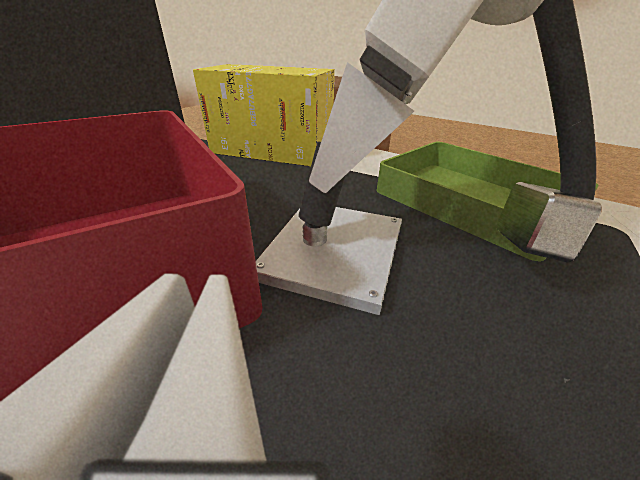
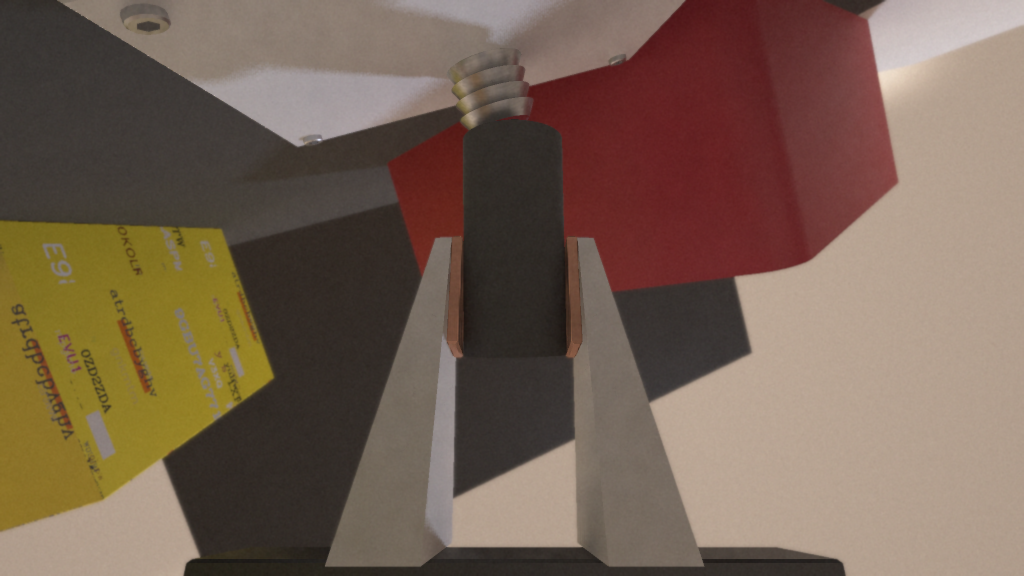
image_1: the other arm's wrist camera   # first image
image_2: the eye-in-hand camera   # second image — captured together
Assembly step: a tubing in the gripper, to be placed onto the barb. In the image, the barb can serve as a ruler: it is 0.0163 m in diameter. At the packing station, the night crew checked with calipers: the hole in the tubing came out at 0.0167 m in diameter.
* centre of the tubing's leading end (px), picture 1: (314, 219)
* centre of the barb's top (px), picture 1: (315, 223)
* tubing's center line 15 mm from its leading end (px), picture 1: (320, 197)
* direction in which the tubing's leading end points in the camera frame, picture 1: [-0.27, 0.89, 0.38]
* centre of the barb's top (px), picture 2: (500, 125)
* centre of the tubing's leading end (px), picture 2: (512, 139)
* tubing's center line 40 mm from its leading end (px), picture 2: (515, 326)
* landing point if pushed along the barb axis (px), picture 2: (508, 123)
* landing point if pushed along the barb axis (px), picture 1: (314, 224)
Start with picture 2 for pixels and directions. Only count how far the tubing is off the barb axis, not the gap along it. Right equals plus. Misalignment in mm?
1.6 mm
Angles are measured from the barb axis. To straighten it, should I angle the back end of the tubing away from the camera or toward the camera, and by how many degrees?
Away from the camera, 13 degrees
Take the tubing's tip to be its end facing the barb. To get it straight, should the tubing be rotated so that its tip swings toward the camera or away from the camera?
Toward the camera
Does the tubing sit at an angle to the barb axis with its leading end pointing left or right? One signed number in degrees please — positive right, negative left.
14
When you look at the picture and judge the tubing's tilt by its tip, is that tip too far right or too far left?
The tip is too far right.
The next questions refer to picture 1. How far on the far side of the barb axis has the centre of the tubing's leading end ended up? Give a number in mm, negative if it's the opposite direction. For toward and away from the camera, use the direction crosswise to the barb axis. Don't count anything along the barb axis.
-1.6
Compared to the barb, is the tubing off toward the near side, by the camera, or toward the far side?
Toward the near side, 1.6 mm.
